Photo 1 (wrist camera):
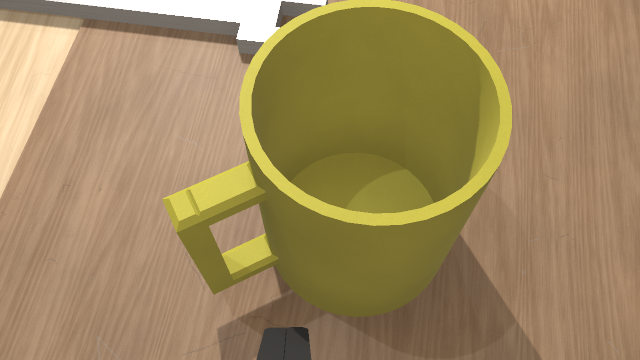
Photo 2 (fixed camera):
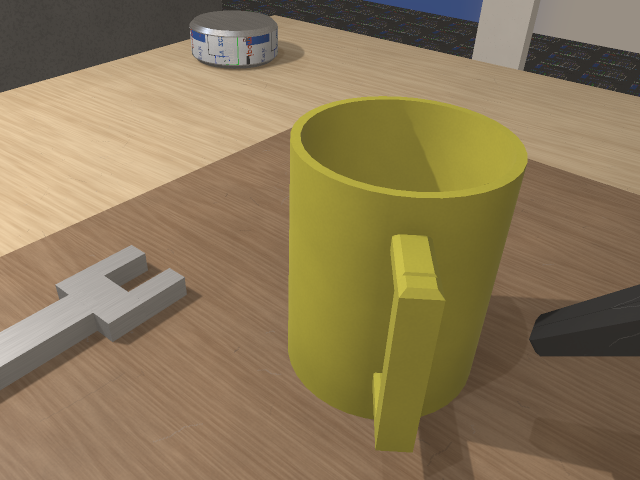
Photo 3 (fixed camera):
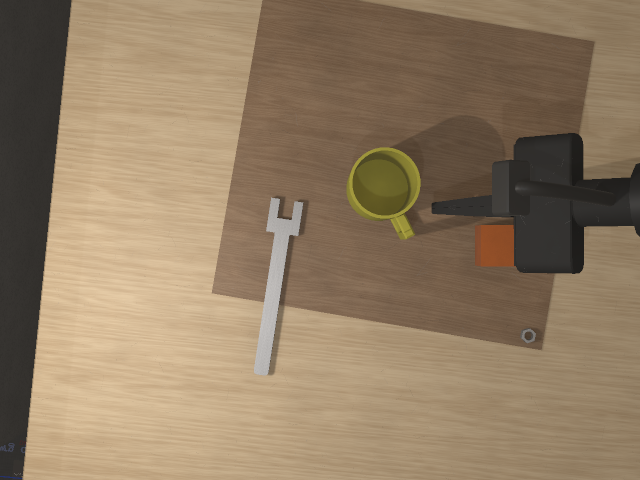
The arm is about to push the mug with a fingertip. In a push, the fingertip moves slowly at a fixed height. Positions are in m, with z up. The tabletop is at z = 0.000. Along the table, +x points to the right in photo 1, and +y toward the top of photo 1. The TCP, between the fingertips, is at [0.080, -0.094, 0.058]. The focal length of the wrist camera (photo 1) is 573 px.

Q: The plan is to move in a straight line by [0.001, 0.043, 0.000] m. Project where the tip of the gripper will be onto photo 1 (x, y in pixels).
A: [292, 207]

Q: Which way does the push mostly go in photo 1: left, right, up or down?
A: up

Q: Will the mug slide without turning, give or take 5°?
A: No

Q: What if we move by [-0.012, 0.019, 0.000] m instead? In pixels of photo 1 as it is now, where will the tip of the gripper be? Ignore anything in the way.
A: [250, 274]

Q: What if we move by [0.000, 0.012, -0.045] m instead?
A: [293, 328]
